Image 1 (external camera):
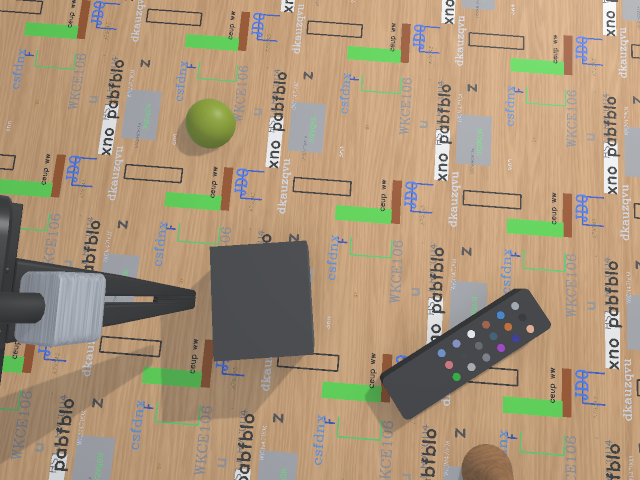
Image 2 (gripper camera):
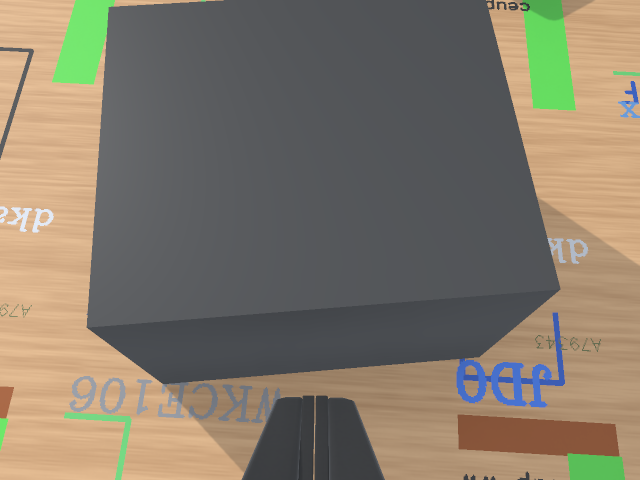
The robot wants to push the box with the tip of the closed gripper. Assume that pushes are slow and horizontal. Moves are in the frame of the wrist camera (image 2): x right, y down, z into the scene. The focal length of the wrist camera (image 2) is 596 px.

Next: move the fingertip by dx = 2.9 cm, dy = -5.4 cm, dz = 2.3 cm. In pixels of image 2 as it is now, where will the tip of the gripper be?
[442, 149]

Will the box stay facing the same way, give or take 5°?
No.
